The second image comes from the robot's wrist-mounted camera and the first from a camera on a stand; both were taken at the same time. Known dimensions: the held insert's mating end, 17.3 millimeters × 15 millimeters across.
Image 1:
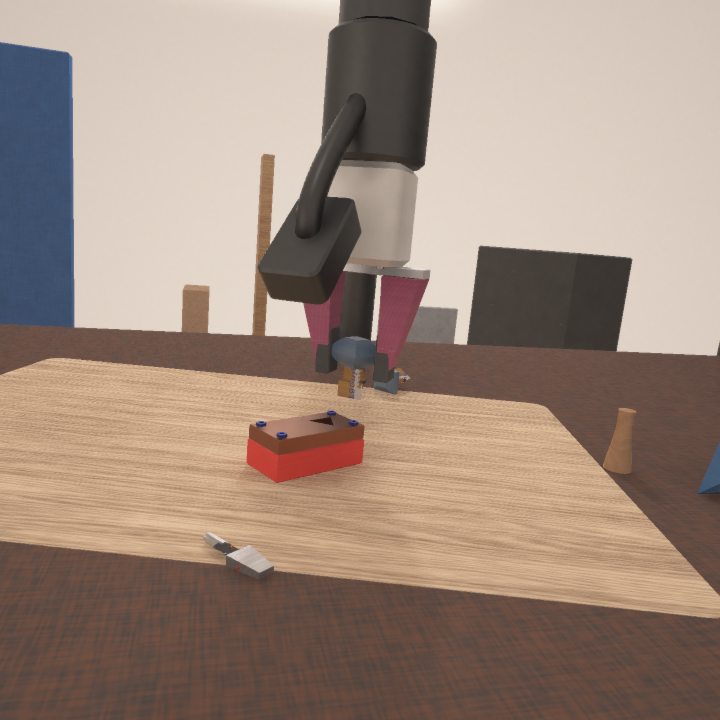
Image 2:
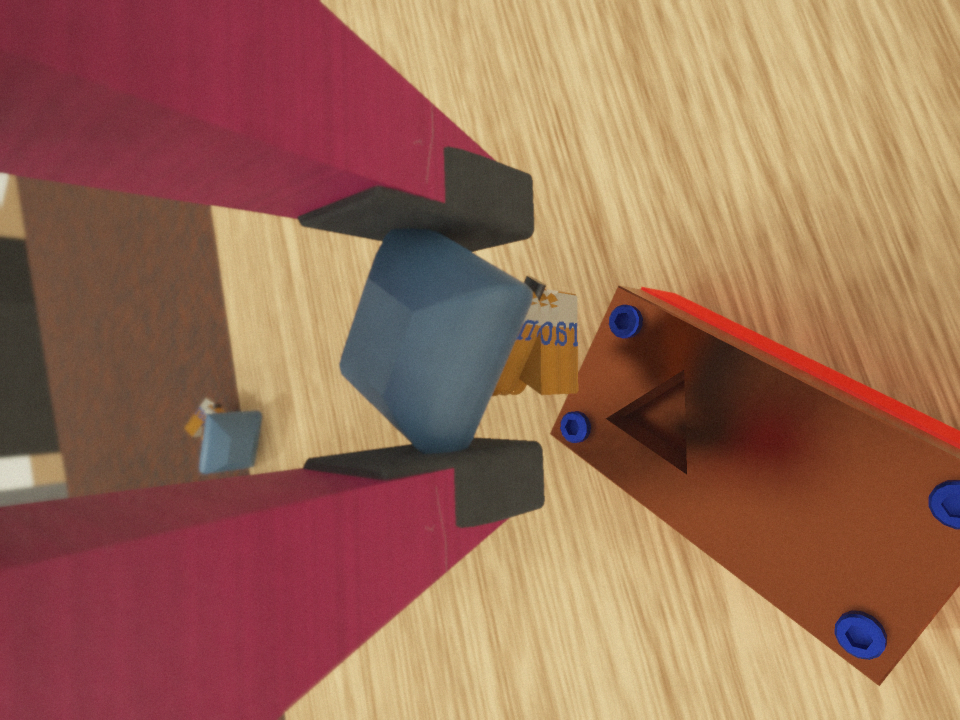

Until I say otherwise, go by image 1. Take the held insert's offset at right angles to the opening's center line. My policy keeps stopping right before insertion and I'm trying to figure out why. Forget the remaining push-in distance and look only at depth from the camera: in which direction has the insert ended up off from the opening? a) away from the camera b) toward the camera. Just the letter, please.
a

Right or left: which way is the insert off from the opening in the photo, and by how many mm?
Right, 17 mm

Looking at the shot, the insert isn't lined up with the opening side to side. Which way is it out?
Right

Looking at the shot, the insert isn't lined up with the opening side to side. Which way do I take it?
Left
